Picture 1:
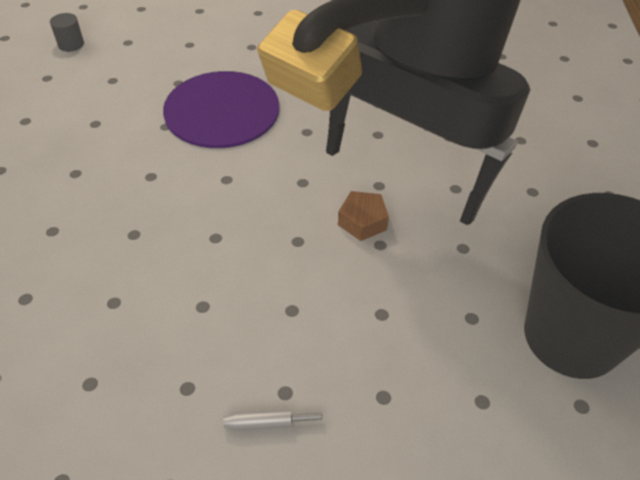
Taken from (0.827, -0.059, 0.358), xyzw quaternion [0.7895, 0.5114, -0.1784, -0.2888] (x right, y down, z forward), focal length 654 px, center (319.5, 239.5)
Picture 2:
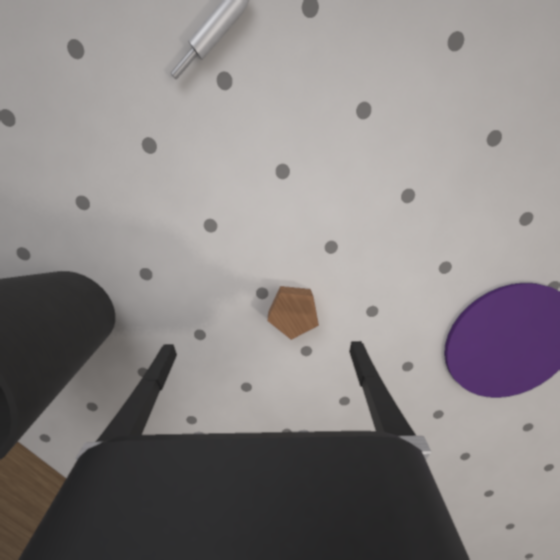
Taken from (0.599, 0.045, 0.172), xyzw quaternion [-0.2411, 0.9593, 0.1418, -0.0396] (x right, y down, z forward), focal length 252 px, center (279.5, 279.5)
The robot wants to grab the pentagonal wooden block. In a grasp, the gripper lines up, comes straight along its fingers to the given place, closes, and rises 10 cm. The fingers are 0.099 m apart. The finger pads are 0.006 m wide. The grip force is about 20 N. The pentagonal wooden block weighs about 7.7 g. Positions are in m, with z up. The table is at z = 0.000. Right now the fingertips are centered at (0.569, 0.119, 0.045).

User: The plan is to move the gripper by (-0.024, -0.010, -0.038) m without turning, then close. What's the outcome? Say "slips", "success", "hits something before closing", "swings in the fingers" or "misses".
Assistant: success

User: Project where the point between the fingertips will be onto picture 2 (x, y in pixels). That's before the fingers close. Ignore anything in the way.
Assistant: (302, 322)

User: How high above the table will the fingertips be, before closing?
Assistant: 0.008 m

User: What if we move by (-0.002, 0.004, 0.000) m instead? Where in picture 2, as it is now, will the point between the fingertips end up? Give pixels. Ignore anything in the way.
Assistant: (262, 354)

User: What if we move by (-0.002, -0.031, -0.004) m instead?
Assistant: (292, 302)

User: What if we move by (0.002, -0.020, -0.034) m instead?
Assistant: (276, 296)

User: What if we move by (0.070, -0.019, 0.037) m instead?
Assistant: (113, 285)

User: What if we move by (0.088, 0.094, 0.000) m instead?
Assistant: (66, 407)

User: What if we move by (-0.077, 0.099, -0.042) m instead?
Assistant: (292, 445)
